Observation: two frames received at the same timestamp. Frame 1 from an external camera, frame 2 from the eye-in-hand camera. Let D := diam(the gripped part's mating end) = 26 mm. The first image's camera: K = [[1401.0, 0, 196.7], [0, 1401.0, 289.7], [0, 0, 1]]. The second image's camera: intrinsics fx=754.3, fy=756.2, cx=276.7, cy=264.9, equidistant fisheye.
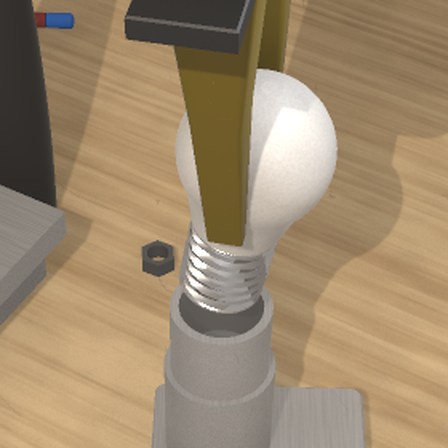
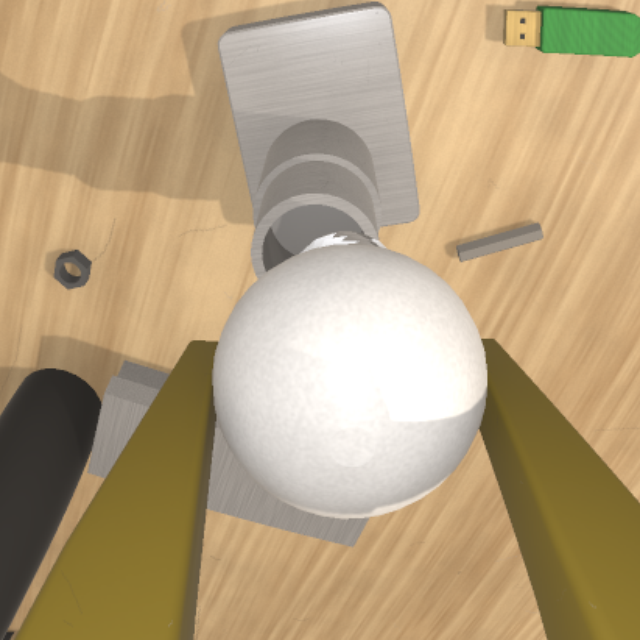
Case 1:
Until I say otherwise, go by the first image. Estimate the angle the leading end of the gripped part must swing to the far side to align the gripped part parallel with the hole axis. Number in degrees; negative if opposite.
-1

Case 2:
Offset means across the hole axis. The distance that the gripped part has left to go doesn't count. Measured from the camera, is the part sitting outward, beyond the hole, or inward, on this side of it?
Inward

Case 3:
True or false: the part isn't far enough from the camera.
True

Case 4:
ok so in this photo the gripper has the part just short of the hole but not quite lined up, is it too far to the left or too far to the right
too far to the left

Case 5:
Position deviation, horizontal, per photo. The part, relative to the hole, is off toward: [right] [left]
Left

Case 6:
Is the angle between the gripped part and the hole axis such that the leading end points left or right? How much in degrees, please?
Left, 9°

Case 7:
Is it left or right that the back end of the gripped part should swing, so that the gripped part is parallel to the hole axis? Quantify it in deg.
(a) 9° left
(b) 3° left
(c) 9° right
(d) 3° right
a

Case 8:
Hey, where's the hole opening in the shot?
[221, 305]

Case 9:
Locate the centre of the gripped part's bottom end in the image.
[219, 283]

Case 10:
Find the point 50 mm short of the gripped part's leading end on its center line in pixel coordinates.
[253, 161]

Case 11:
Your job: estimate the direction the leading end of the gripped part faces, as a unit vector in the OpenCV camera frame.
[-0.17, 0.66, 0.73]

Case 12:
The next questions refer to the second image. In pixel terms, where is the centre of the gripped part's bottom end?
[345, 284]

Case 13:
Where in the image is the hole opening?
[315, 254]

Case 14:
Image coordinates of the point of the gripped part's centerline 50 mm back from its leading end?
[349, 371]

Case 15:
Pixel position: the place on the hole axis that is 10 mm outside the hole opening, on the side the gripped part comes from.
[314, 272]

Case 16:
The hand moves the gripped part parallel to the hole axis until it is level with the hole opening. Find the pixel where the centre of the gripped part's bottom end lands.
[344, 252]

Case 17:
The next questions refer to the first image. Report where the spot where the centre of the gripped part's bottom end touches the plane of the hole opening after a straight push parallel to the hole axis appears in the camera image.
[218, 322]

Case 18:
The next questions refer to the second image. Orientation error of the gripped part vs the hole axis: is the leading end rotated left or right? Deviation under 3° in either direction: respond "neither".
neither

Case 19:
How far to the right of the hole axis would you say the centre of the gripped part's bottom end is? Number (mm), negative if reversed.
7

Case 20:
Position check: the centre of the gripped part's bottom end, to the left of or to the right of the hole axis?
Right
